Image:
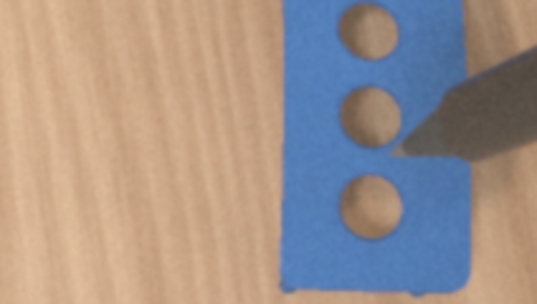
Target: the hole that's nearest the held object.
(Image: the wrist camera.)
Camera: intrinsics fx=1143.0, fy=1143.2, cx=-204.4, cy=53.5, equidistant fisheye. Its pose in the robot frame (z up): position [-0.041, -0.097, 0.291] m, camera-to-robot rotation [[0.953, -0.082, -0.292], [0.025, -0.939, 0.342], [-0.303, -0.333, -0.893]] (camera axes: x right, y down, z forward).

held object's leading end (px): (393, 153)
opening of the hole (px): (372, 204)
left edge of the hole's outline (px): (341, 207)
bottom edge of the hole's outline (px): (376, 236)
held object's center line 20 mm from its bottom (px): (441, 133)
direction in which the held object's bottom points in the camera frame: [0.02, 0.26, 0.97]
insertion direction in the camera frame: [0.30, 0.33, 0.89]
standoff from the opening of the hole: 29 mm
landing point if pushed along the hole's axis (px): (369, 185)
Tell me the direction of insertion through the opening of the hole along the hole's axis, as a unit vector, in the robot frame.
[0.00, 0.00, -1.00]
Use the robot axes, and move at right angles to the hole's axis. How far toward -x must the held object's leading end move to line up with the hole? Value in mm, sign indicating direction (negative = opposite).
0
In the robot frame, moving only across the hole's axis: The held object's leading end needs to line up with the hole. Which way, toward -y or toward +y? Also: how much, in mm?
-y, 4 mm
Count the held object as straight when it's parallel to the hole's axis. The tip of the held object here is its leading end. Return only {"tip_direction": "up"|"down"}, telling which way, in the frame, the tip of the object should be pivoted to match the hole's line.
{"tip_direction": "down"}
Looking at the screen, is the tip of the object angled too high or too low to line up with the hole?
Too high
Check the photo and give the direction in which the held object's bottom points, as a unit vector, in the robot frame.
[-0.29, 0.09, -0.95]
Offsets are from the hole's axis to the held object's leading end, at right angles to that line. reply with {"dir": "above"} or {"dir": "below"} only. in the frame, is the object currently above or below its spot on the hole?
{"dir": "above"}
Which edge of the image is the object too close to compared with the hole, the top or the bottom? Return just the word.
top
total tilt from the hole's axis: 17°
